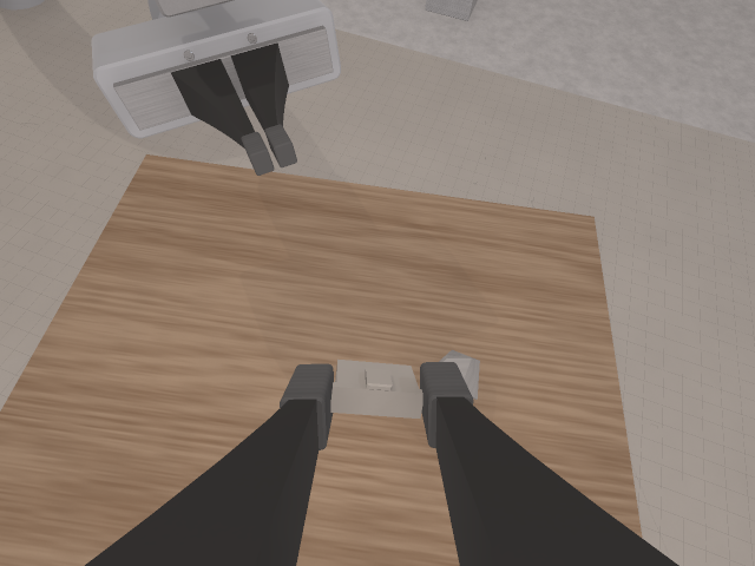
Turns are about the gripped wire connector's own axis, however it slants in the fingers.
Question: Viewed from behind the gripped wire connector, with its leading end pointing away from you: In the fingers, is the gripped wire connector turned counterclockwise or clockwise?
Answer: Clockwise

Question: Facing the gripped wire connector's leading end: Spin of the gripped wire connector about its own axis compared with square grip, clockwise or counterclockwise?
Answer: Counterclockwise

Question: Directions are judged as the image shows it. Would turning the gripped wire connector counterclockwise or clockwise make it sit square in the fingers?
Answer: Counterclockwise

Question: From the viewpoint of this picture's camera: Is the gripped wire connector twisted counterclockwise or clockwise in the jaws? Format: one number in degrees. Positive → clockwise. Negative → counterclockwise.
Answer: 8
